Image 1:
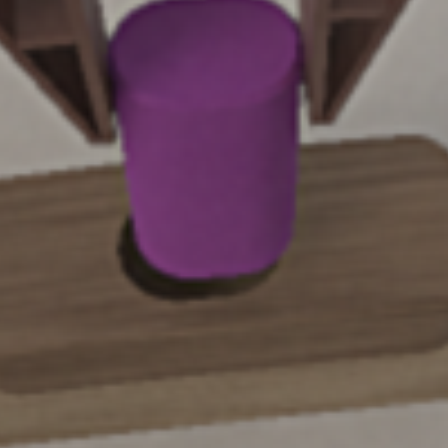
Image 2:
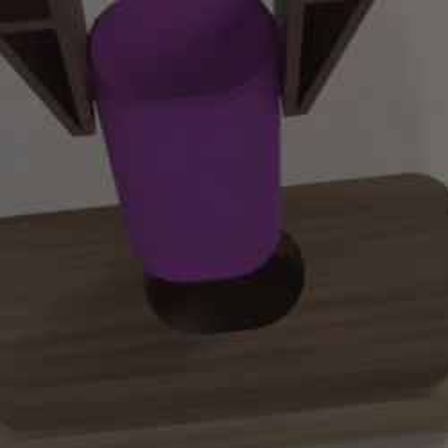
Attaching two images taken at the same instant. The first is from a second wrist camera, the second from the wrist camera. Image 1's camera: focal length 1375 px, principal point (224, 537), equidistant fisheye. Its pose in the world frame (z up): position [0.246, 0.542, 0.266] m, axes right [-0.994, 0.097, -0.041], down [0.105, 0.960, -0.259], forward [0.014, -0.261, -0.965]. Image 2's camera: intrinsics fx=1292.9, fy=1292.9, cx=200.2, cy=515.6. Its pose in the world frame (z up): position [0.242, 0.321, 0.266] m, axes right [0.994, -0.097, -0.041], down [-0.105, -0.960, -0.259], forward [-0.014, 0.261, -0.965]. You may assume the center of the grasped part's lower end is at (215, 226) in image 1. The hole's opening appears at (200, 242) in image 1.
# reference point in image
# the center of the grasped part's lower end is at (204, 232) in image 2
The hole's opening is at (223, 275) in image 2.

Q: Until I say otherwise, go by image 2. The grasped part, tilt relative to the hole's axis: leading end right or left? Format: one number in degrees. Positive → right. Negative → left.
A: 1

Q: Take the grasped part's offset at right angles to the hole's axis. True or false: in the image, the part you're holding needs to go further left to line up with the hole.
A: False

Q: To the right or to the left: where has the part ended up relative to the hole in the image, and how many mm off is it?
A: To the left, 3.0 mm

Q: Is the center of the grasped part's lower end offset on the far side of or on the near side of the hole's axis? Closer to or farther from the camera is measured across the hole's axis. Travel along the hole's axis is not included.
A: far side

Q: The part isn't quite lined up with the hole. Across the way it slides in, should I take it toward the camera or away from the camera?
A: toward

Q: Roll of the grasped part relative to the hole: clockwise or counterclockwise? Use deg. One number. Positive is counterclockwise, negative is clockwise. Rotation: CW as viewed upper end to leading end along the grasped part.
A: -1

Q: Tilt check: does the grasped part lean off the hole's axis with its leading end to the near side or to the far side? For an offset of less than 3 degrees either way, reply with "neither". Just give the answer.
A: neither

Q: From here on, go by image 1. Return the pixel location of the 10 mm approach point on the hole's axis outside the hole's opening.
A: (197, 216)

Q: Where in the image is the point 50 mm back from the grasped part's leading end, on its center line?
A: (206, 64)

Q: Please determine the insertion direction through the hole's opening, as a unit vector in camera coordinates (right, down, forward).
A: [0.04, 0.26, 0.97]

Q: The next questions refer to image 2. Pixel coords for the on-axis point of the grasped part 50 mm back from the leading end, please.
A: (183, 63)

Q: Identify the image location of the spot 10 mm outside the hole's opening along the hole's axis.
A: (222, 251)

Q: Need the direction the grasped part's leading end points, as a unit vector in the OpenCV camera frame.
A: [0.06, 0.27, 0.96]

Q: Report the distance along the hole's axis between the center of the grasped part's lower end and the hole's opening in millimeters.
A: 11.5 mm

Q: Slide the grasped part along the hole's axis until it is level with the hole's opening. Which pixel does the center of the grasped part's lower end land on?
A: (207, 261)

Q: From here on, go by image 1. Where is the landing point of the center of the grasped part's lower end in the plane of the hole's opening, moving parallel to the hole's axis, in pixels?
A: (218, 256)

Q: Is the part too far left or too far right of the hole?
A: right

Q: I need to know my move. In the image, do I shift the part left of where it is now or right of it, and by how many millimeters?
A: Left of it, 2.8 mm

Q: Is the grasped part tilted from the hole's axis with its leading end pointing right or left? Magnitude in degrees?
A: left, 1 degree
